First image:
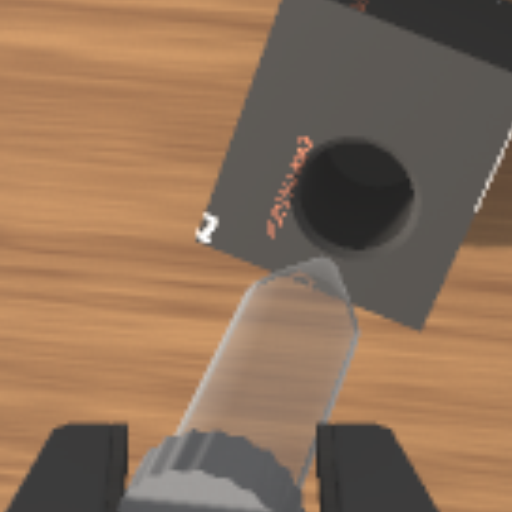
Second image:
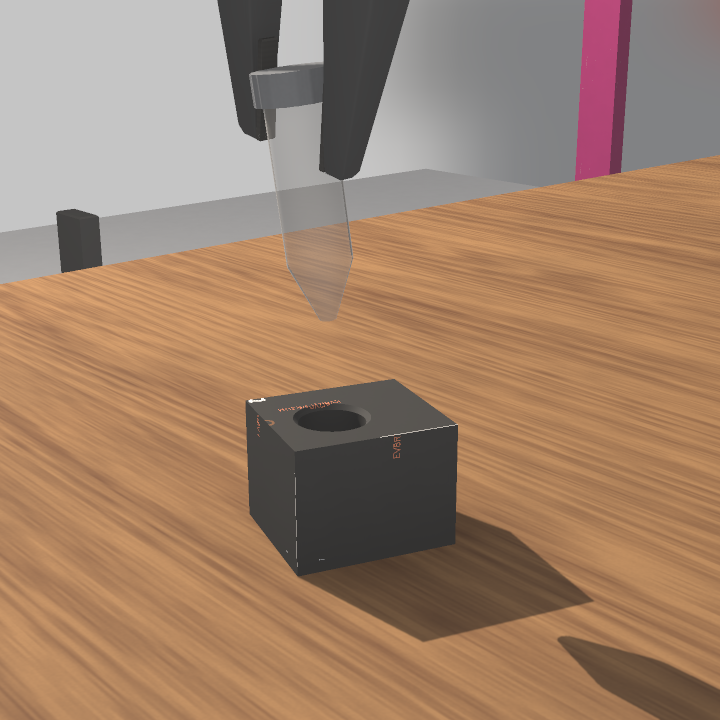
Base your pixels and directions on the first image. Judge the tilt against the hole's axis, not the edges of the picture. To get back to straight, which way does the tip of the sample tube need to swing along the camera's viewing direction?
Away from the camera
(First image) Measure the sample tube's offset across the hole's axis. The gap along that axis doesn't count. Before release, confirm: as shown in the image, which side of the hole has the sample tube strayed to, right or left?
Left
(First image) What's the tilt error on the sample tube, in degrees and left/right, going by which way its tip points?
2° right
